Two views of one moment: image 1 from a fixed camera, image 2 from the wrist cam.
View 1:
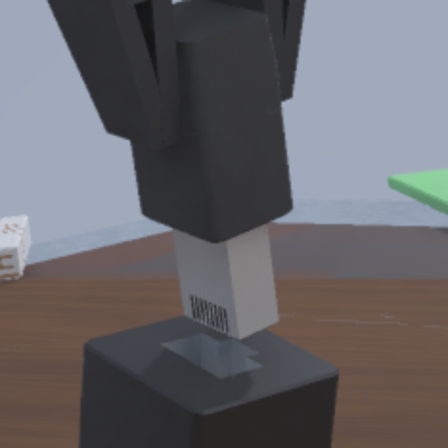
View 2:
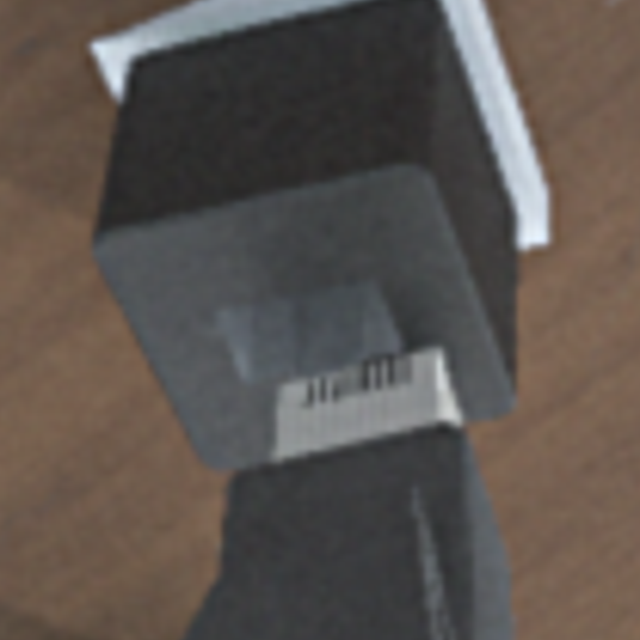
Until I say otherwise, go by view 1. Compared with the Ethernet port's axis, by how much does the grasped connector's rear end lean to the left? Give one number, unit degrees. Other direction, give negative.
11.3

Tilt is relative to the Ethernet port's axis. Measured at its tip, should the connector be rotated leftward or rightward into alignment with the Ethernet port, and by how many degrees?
Leftward, 11.3°

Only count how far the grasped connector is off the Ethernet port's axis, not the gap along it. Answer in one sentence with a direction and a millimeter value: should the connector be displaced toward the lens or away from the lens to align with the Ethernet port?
It should be displaced 6 mm toward the lens.

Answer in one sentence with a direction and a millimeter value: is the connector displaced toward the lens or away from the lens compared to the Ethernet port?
It is displaced 6 mm away from the lens.

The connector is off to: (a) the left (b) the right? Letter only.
b

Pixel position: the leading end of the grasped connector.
(231, 320)

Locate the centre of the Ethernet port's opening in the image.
(211, 355)

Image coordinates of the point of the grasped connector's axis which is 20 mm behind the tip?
(212, 177)

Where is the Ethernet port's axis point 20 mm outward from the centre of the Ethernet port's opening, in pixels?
(223, 208)

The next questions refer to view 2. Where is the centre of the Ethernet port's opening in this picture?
(308, 331)

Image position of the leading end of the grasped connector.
(371, 403)

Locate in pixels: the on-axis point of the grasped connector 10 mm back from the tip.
(370, 480)

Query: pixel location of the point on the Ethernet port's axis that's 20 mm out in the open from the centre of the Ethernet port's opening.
(288, 533)

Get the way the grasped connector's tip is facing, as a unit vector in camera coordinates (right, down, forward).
[0.00, -0.61, 0.79]

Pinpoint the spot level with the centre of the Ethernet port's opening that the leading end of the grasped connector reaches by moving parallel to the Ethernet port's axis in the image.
(373, 379)

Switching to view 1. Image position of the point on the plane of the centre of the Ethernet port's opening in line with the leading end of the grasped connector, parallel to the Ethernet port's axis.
(230, 337)

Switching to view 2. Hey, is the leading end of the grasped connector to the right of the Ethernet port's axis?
Yes
